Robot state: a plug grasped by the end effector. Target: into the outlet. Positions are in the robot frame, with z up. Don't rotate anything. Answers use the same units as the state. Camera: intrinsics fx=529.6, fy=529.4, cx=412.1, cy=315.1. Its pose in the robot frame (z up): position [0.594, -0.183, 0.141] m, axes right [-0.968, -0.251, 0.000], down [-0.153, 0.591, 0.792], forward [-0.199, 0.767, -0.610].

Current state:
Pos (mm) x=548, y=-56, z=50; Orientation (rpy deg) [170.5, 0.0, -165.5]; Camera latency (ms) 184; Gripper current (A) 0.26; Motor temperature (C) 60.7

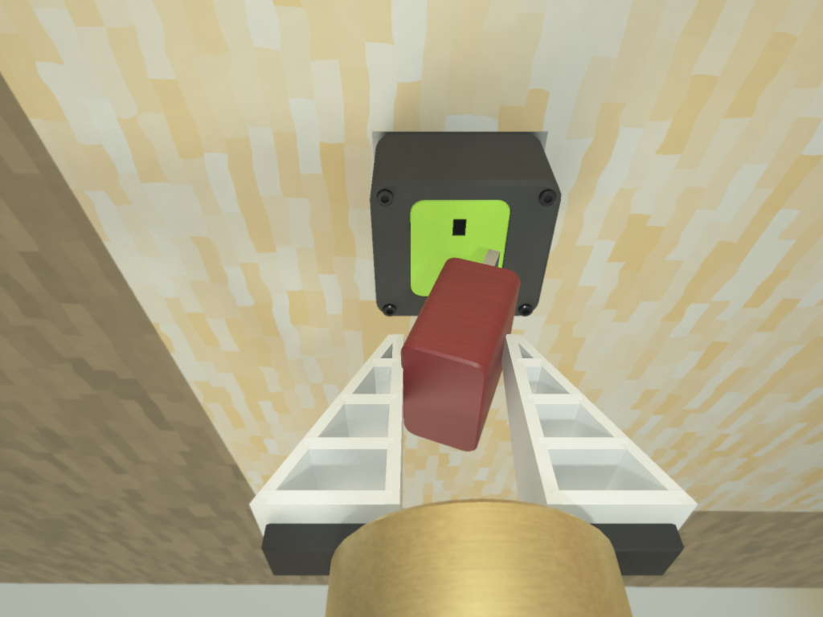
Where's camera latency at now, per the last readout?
184 ms
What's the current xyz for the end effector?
x=548, y=-56, z=50
